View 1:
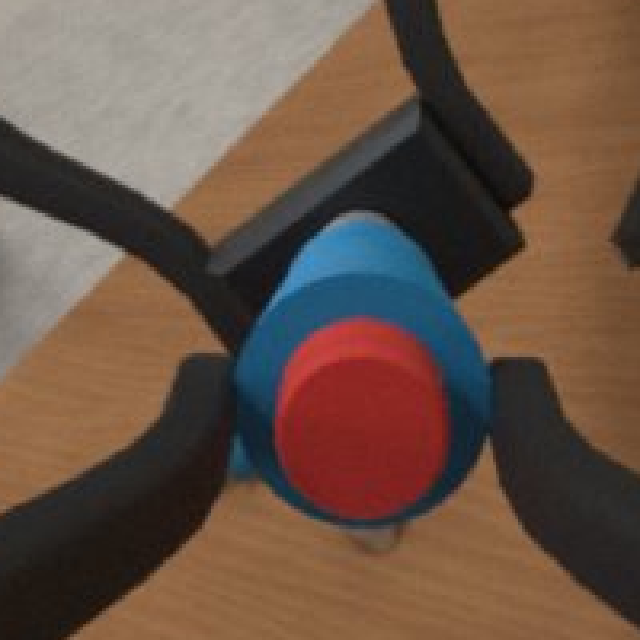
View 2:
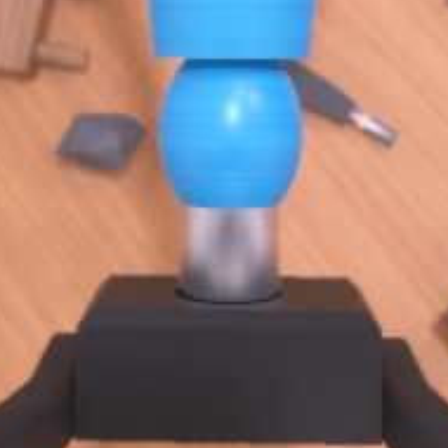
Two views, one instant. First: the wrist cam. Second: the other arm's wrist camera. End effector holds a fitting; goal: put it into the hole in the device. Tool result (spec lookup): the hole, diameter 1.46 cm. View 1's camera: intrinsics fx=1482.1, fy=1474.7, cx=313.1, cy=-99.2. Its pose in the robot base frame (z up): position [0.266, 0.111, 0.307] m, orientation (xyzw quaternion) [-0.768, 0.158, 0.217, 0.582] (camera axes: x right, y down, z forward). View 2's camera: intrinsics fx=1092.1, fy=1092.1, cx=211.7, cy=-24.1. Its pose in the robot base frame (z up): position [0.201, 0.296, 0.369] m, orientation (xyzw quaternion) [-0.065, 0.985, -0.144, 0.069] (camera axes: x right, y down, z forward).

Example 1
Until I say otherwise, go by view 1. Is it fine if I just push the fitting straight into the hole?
Yes. It's lined up and straight, so guide it straight in.
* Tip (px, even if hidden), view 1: x=362, y=258
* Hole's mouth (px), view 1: x=363, y=258
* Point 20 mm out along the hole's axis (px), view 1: x=363, y=300
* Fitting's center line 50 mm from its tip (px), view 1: x=362, y=384
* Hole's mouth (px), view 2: x=228, y=292
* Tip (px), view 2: x=229, y=291
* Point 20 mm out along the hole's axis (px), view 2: x=229, y=144
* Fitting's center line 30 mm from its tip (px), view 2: x=231, y=70
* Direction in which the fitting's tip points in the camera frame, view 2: [-0.01, 1.00, -0.07]
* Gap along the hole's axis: 0 mm
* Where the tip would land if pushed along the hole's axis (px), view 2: x=229, y=292
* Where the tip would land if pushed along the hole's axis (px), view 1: x=362, y=258
